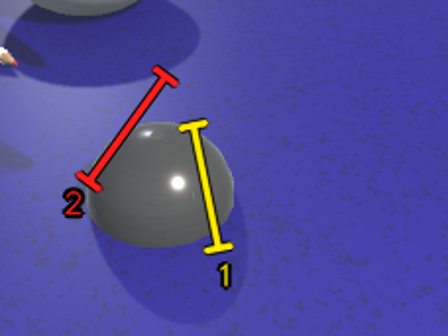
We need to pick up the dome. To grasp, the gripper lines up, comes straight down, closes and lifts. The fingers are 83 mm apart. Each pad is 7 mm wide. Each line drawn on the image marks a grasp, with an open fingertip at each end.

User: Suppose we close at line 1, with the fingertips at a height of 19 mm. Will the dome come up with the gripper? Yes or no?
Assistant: No
